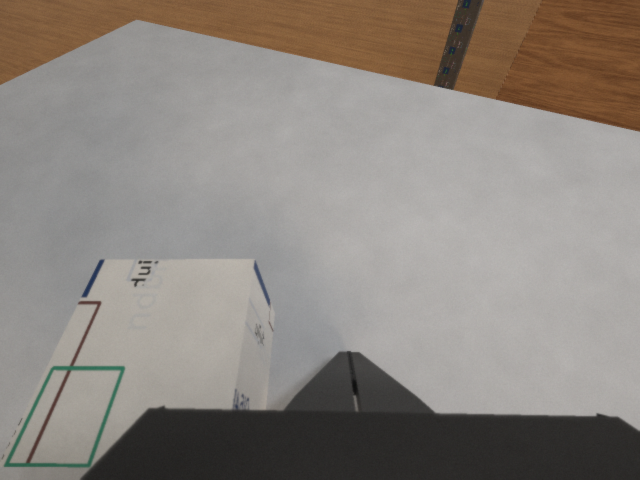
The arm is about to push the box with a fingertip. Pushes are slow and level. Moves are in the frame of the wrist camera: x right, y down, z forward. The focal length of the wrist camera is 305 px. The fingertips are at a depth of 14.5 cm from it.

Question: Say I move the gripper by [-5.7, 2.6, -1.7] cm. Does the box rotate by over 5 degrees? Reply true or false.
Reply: true

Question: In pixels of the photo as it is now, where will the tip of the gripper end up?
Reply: [215, 436]
